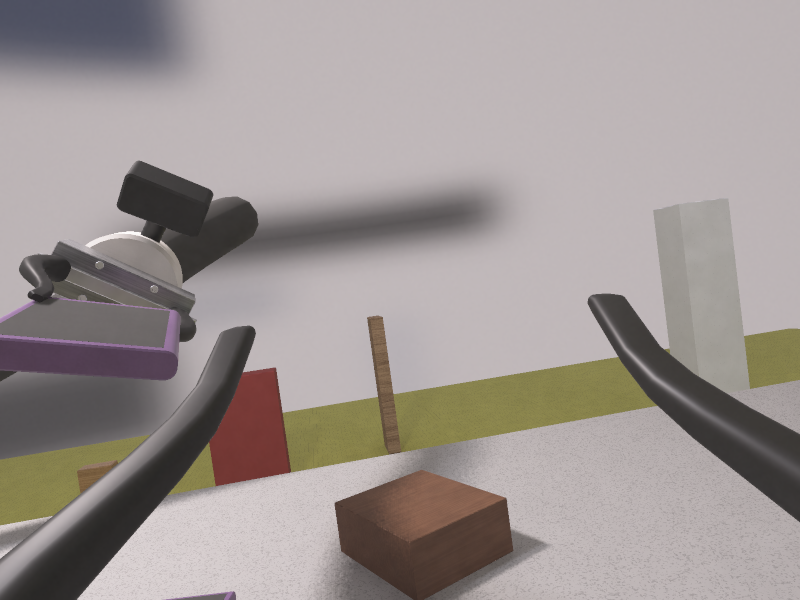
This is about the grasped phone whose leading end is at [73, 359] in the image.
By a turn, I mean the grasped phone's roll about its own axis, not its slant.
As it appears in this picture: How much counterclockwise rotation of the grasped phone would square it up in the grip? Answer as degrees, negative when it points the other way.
-18.5
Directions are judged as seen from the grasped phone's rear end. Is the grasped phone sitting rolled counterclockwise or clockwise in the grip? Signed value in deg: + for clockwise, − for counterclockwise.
18.5
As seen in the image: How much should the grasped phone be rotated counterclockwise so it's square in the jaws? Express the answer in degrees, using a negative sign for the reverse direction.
-18.5
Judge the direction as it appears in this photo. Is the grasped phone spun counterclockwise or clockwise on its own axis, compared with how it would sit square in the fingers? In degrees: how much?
counterclockwise, 18.5 degrees
